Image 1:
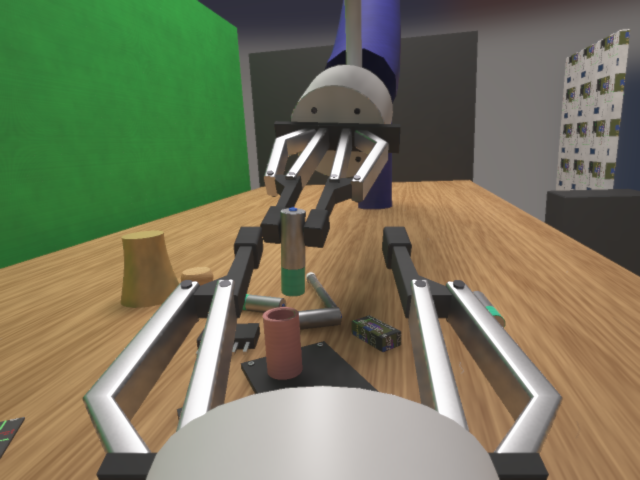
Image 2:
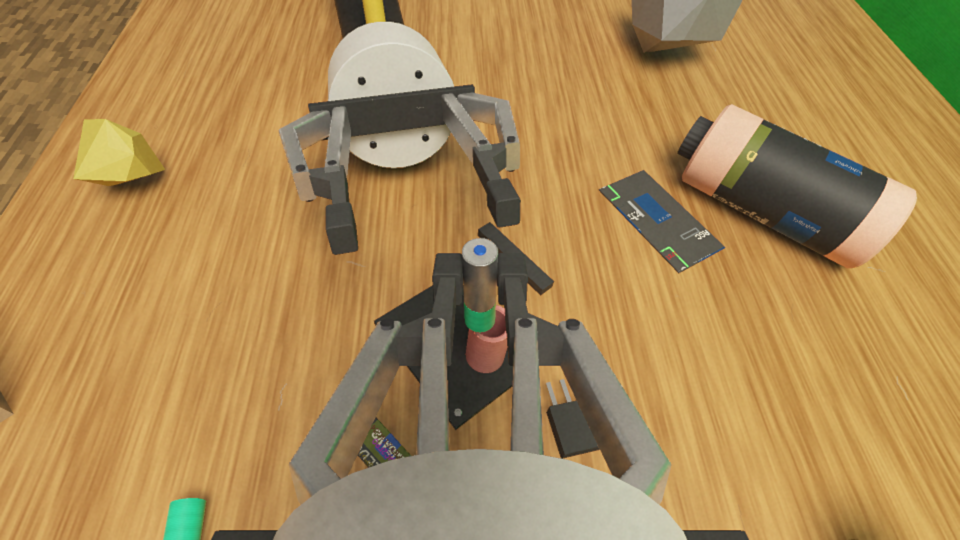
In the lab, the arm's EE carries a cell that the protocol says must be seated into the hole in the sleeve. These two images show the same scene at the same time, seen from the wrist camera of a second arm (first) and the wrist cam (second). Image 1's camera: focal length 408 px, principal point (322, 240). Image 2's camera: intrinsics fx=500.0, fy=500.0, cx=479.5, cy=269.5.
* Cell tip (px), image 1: (293, 292)
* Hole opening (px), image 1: (280, 313)
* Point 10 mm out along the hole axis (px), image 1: (279, 298)
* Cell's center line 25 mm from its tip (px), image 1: (293, 252)
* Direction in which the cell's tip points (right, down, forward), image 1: [-0.02, 0.96, 0.29]
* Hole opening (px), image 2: (491, 322)
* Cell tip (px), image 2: (479, 319)
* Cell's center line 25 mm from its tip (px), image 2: (479, 288)
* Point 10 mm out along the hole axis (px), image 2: (494, 312)
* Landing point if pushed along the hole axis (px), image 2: (477, 331)
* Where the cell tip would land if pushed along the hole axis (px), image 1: (294, 310)
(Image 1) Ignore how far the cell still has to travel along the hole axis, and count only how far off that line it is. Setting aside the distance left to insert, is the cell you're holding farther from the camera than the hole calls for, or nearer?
Farther
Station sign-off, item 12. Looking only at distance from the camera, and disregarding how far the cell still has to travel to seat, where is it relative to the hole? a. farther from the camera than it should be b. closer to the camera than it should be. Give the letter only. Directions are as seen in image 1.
a
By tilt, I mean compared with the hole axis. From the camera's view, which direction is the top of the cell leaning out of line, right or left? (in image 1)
Right
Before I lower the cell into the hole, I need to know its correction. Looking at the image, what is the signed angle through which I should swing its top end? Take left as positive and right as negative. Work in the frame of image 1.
4°
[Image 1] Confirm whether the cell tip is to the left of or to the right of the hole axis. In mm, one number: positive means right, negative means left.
8.4
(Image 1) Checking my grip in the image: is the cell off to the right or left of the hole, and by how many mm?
Right, 8.4 mm
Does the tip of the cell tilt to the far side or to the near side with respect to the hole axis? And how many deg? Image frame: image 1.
4° to the far side
